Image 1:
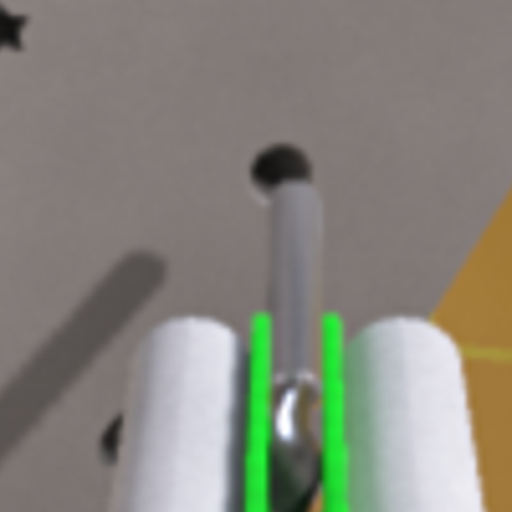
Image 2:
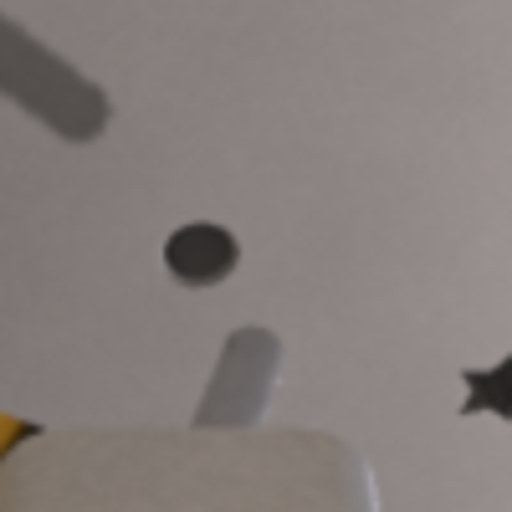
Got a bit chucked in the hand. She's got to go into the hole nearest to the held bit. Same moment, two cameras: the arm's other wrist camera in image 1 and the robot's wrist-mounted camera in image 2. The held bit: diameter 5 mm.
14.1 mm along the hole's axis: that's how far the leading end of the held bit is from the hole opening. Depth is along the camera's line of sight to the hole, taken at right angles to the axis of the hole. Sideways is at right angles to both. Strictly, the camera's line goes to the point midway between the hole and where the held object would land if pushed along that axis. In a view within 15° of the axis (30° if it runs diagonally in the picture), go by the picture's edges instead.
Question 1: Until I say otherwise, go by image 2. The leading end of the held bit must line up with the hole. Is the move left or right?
Left
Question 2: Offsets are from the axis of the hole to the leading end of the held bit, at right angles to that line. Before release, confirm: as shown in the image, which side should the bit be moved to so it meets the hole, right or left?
Left
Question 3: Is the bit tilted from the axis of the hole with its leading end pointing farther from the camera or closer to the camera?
Farther
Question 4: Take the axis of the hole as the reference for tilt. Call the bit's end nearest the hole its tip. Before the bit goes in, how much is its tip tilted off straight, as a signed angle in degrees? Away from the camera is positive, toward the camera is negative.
+13°
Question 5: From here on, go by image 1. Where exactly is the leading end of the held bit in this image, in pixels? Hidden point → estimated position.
(295, 197)
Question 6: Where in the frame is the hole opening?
(279, 175)
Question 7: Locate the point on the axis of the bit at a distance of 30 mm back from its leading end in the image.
(295, 432)
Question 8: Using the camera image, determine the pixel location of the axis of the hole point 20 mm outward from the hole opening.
(313, 246)
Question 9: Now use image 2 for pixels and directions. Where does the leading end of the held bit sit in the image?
(255, 351)
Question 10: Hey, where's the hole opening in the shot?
(198, 255)
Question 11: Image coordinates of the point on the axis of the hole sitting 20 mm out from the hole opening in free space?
(230, 408)
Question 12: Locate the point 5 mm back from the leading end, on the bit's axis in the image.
(243, 382)
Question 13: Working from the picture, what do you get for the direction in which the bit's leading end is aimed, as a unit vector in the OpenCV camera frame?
[0.24, -0.52, 0.82]
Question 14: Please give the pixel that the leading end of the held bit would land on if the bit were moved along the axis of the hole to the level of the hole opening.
(231, 246)
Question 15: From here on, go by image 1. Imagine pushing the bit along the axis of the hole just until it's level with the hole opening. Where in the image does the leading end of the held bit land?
(272, 150)
